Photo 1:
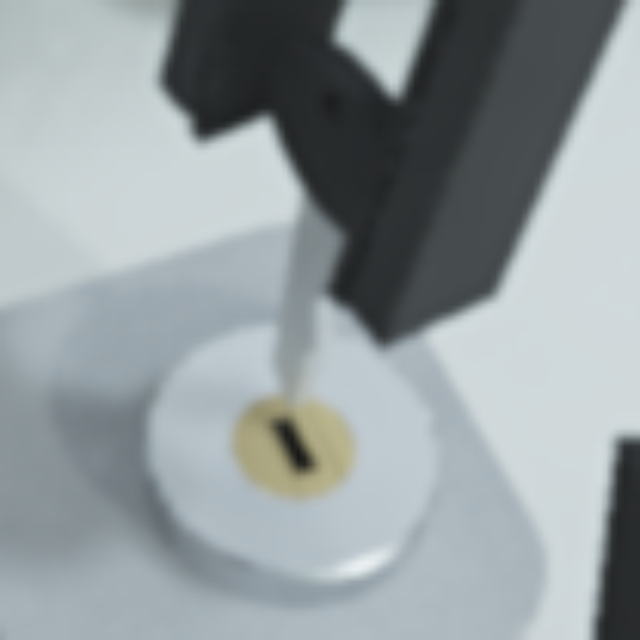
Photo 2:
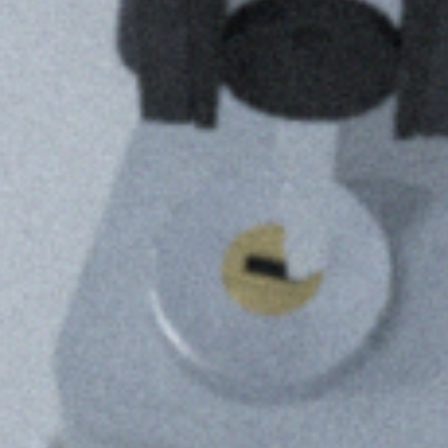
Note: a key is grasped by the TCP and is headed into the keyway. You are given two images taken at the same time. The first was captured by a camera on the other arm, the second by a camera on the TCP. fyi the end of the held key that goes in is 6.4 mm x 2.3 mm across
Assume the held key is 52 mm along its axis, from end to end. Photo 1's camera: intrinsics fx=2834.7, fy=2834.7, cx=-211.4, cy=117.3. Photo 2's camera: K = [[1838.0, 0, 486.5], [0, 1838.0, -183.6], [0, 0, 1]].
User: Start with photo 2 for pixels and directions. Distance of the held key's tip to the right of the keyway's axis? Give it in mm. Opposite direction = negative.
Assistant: 2.9

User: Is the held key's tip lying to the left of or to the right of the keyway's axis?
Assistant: Right

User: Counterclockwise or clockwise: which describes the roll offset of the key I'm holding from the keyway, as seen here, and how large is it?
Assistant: Counterclockwise, 11°.

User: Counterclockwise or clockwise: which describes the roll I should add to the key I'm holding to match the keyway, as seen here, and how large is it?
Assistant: Clockwise, 11°.

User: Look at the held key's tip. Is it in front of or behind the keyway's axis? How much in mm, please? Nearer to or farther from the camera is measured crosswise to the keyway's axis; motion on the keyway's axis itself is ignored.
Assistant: In front, 2.0 mm

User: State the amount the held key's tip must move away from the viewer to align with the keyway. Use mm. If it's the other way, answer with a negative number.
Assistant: 2.0

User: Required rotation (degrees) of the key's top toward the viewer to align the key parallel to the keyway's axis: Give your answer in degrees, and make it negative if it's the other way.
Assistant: 1

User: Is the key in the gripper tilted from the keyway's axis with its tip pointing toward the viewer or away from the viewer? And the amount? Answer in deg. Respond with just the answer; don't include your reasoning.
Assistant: Toward, 1 degree
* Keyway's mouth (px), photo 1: [293, 445]
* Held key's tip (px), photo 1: [296, 397]
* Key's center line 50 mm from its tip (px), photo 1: [355, 88]
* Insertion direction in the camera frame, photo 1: [0.02, 0.61, 0.79]
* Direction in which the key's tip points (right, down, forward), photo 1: [0.04, 0.60, 0.80]
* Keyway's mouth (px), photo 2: [272, 268]
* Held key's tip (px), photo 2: [296, 270]
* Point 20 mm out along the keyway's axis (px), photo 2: [275, 181]
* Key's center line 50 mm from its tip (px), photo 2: [314, 11]
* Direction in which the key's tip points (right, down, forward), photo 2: [-0.11, 0.69, 0.71]
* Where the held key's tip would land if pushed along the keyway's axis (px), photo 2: [295, 284]
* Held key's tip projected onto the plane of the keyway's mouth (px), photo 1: [292, 415]
